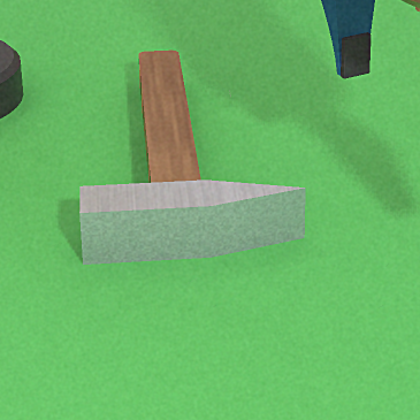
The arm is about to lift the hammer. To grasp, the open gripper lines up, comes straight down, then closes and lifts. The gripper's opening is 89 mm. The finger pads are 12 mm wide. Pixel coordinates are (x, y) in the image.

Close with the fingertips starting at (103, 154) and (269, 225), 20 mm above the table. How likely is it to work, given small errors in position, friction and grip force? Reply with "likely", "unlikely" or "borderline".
borderline
